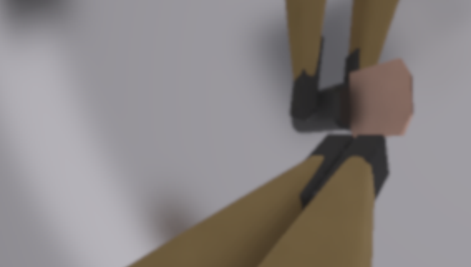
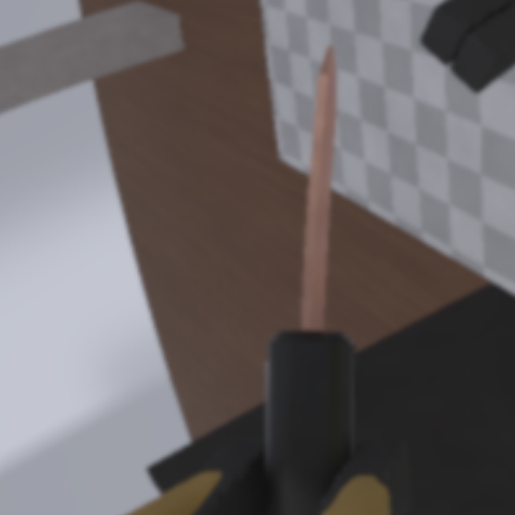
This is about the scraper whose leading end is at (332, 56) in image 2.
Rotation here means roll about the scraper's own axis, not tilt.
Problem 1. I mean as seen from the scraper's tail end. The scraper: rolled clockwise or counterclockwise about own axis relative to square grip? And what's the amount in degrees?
13° clockwise
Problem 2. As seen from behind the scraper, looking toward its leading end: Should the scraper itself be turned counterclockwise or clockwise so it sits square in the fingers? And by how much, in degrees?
13° counterclockwise
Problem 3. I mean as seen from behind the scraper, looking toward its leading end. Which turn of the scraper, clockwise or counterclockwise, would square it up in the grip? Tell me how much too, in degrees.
13° counterclockwise
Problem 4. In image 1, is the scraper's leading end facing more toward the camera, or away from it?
Toward
